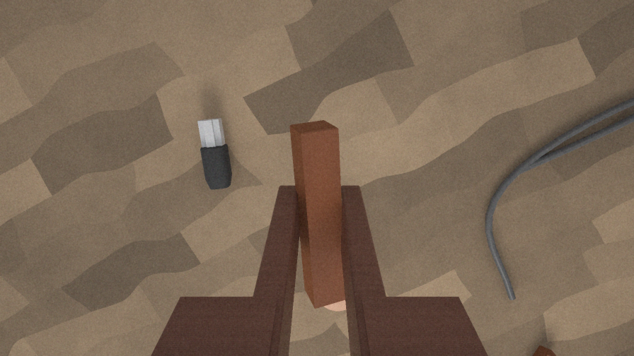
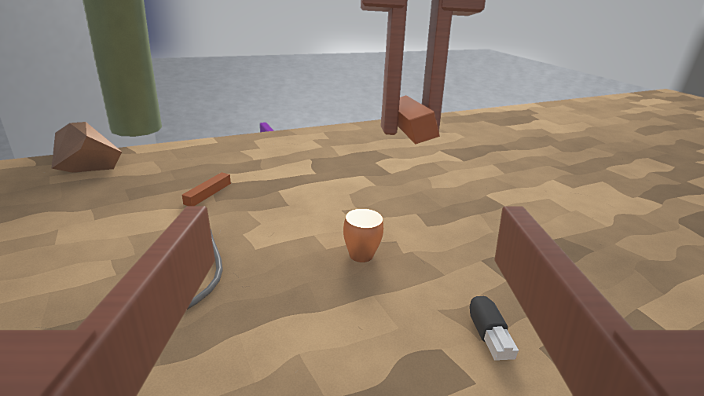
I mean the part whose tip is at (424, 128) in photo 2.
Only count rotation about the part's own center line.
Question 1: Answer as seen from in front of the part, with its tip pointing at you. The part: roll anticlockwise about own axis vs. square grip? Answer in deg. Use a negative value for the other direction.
20
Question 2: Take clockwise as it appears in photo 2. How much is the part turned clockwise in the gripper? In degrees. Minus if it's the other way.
-20
